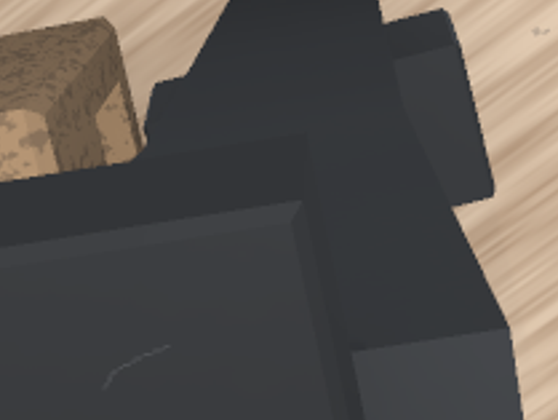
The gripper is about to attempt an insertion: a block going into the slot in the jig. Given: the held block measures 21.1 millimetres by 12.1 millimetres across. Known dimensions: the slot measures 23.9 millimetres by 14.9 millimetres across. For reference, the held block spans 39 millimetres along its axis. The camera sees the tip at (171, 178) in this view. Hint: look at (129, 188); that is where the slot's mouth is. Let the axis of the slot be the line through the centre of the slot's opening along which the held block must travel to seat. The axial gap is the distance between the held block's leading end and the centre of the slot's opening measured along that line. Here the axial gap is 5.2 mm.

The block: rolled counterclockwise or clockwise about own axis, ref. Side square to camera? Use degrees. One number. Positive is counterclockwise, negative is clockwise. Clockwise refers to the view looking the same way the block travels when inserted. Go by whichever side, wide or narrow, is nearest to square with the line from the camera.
+26

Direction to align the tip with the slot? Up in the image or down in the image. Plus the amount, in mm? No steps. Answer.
0.3 mm down

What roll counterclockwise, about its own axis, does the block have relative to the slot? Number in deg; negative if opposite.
+9

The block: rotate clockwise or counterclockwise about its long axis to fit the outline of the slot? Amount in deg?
9° clockwise

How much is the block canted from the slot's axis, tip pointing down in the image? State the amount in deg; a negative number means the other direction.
+4
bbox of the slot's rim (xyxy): [95, 80, 160, 303]
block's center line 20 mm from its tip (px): (325, 138)
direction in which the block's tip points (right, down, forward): [-0.97, 0.25, 0.02]
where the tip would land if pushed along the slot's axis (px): (131, 185)
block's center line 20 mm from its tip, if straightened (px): (328, 149)
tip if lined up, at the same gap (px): (170, 180)
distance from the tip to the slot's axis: 0.9 mm
